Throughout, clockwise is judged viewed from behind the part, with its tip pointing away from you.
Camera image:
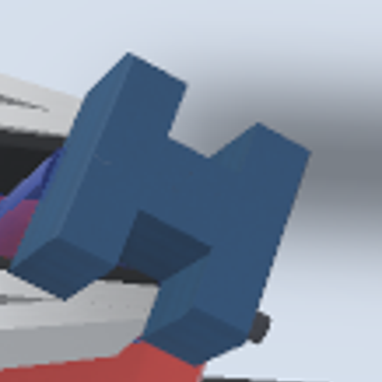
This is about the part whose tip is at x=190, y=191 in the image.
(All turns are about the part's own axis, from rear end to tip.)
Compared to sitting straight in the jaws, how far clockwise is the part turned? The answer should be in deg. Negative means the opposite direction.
-22
